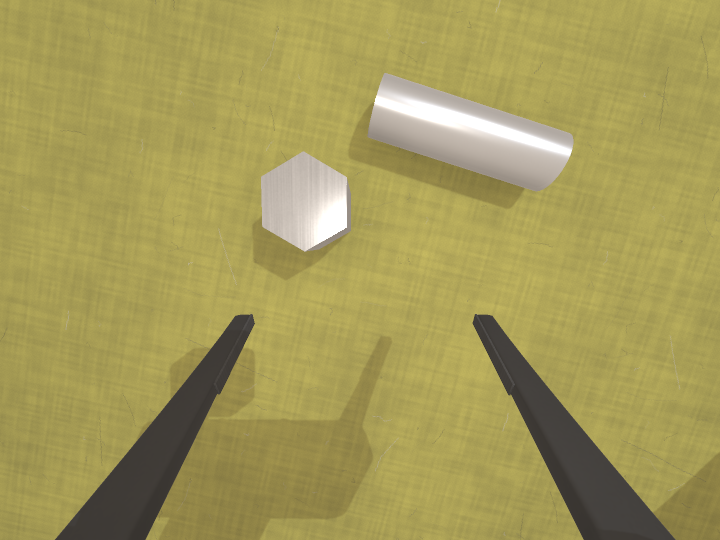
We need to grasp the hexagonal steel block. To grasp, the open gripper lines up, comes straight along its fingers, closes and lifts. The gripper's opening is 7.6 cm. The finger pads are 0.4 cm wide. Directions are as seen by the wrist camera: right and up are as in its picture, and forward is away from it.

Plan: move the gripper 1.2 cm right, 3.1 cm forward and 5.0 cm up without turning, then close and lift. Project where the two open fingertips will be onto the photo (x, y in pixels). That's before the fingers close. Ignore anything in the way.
[305, 197] and [471, 197]

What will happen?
A finger hits the hexagonal steel block on the way in.

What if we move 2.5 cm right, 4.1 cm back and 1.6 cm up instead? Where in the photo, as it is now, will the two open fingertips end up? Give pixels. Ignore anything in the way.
[299, 275] and [678, 275]

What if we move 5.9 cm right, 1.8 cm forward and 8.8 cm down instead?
[412, 526] and [599, 527]

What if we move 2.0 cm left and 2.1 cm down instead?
[197, 378] and [416, 379]

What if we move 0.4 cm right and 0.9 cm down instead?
[265, 344] and [485, 345]

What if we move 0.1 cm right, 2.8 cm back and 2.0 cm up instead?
[217, 258] and [525, 258]

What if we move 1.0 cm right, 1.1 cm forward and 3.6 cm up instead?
[289, 220] and [487, 219]

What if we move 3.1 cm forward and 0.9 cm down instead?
[279, 325] and [445, 325]

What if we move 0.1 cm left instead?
[251, 318] and [471, 318]
